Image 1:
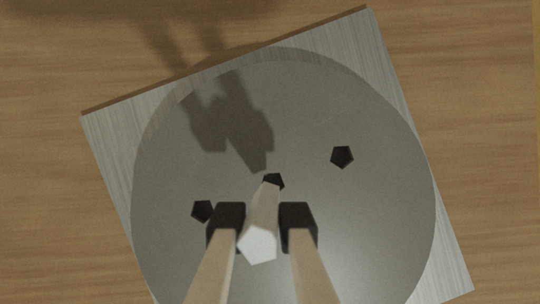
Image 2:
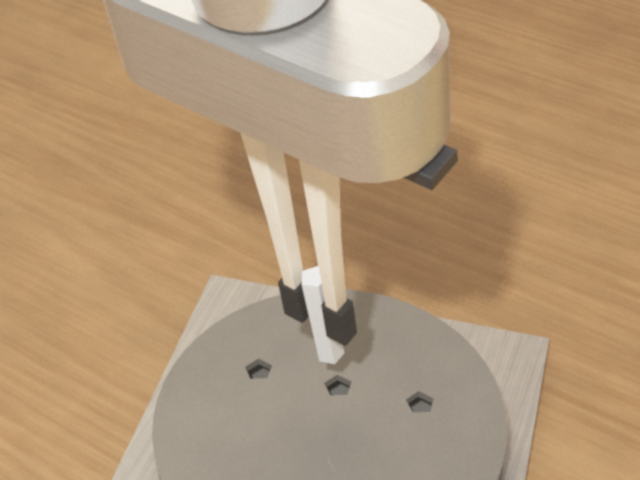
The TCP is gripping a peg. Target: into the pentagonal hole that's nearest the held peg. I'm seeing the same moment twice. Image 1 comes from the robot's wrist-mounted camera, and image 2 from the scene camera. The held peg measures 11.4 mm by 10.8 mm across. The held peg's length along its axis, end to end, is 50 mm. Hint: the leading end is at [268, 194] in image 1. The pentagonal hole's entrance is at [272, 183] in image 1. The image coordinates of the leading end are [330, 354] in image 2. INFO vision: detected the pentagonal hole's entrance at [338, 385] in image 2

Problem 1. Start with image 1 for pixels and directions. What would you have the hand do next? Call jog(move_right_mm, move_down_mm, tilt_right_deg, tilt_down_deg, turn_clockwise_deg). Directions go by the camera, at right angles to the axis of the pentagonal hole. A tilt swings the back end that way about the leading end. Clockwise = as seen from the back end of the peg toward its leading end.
jog(2.8, -1.4, 5, -6, -21)
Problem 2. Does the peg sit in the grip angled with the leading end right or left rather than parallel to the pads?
right
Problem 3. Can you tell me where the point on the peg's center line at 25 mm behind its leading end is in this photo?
[264, 213]
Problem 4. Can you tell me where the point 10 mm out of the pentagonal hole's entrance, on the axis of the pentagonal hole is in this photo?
[273, 186]
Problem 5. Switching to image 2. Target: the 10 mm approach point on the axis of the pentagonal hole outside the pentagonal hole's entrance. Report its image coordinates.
[338, 371]
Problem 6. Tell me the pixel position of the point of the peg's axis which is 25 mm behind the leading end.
[322, 316]
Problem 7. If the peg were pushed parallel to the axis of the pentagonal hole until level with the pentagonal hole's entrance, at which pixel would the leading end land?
[331, 384]
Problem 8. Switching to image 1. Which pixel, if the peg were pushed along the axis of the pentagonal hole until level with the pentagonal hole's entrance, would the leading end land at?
[266, 186]
